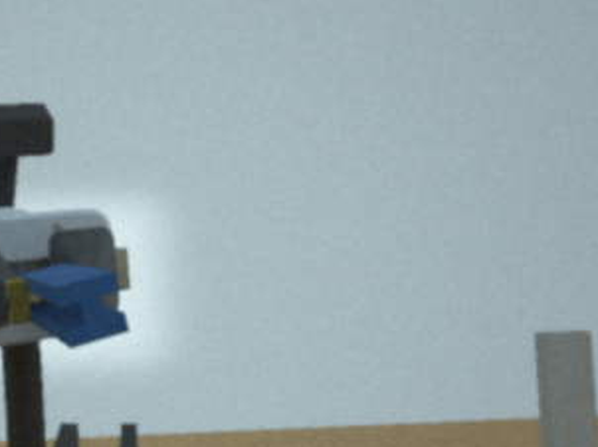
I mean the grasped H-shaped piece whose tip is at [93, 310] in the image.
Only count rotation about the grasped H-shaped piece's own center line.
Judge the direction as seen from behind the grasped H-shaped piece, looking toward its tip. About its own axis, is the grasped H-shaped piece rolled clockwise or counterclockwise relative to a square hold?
clockwise
